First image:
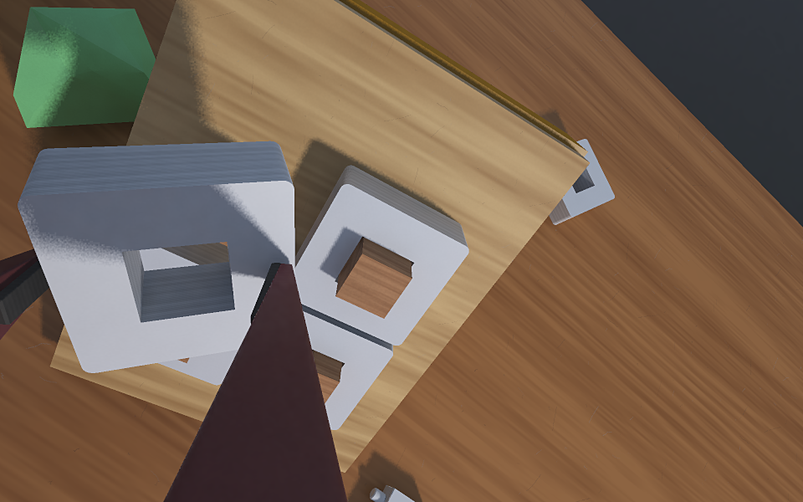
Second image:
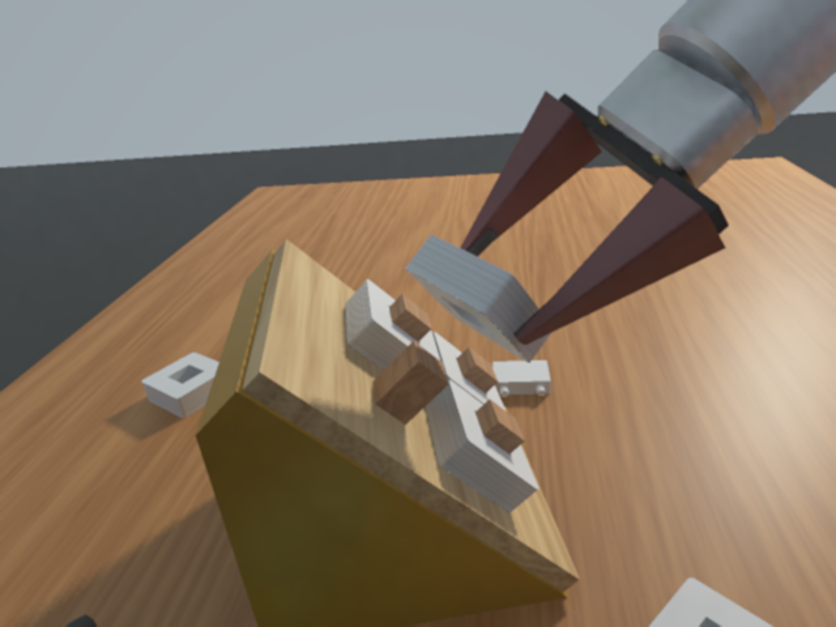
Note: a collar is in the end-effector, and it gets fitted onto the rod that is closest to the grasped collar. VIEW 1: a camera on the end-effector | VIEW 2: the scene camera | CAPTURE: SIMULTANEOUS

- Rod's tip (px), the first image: [225, 216]
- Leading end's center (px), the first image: [182, 234]
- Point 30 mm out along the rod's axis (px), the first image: [193, 263]
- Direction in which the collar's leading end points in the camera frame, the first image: [-0.33, -0.61, 0.72]
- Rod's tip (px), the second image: [431, 361]
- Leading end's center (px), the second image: [467, 316]
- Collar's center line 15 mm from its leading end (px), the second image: [487, 290]
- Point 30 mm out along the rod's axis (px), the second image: [475, 318]
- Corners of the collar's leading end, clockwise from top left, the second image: [402, 267], [484, 314], [531, 365], [454, 318]
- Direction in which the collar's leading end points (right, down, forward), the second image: [-0.60, 0.80, -0.08]
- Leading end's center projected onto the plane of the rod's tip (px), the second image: [422, 360]
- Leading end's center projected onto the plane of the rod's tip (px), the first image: [215, 192]
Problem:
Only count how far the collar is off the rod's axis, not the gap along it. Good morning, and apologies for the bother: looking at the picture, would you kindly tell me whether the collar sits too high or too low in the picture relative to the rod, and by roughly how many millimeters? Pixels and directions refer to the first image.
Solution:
Too high, by 8.4 mm
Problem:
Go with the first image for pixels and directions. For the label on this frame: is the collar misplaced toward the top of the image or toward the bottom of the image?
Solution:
Top
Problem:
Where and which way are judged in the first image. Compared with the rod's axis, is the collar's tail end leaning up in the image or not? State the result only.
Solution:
No
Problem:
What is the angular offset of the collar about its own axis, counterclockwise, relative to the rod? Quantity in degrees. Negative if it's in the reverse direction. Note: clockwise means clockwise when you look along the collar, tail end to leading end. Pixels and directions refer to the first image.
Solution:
25
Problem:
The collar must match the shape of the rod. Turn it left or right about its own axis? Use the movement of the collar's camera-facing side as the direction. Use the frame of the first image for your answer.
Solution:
Right
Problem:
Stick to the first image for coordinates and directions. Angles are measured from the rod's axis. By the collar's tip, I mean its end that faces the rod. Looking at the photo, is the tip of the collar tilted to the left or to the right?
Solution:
To the left.
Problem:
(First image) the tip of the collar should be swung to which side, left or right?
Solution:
right
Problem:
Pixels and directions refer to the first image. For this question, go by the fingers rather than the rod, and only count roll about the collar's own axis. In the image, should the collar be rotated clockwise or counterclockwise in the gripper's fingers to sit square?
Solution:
counterclockwise
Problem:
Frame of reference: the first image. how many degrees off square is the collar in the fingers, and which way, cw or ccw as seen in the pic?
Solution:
2° cw
